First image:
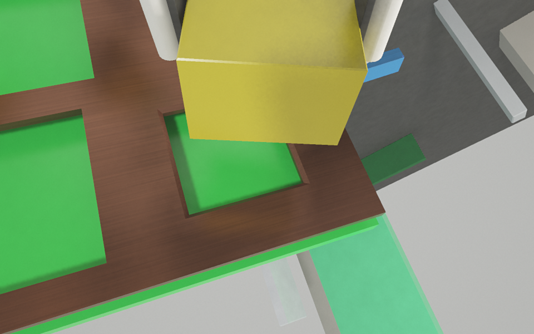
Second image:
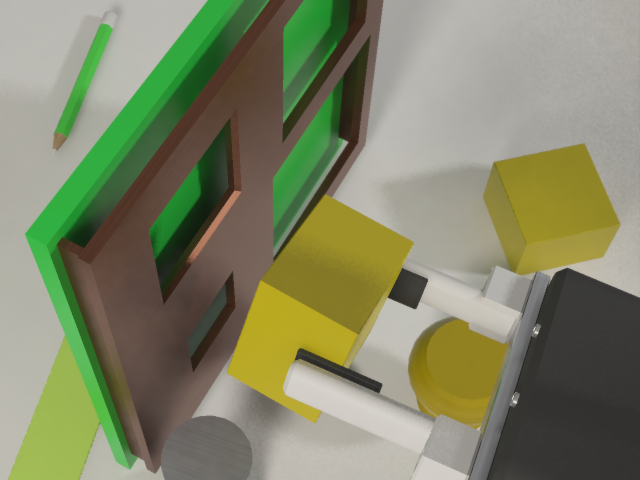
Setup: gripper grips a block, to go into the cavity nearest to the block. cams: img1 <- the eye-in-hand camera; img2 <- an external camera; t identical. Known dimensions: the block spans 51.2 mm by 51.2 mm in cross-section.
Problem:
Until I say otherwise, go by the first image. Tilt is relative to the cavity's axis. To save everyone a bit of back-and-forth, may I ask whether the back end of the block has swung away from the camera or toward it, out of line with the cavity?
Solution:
Away

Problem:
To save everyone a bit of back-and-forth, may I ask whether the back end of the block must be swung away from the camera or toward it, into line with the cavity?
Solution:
Toward

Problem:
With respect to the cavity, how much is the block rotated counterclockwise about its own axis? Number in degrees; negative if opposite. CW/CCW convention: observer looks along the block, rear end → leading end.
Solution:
-20

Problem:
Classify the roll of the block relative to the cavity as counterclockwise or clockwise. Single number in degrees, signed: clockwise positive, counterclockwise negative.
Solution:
20

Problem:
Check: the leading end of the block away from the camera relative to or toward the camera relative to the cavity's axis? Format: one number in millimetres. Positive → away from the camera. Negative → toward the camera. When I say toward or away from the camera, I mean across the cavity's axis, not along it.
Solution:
5.0

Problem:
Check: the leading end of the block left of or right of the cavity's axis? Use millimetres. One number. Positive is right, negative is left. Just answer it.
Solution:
11.4

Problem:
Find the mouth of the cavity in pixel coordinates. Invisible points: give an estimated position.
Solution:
(231, 145)

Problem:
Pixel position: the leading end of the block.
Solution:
(264, 87)

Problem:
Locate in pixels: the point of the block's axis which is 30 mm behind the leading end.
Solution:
(271, 21)

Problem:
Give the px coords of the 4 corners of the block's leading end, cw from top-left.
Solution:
(203, 38), (325, 45), (336, 145), (190, 139)

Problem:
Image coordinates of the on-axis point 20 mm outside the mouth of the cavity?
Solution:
(232, 122)

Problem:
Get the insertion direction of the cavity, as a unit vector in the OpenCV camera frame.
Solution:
[-0.11, 0.43, 0.89]

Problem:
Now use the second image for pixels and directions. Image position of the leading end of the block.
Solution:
(275, 283)

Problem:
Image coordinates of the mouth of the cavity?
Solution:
(199, 209)

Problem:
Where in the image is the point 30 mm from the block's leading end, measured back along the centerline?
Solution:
(349, 324)

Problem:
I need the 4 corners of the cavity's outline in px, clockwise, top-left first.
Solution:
(234, 114), (238, 192), (166, 298), (152, 228)

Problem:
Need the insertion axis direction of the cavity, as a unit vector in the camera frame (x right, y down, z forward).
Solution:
[-0.88, -0.44, 0.20]

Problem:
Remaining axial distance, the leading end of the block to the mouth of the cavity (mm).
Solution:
39.1 mm

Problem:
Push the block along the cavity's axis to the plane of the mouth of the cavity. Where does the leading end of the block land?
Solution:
(181, 235)

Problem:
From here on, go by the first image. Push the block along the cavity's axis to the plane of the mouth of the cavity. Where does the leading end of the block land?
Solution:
(256, 138)

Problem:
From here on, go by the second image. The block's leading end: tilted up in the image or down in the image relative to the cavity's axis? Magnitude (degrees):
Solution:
Up, 2 degrees
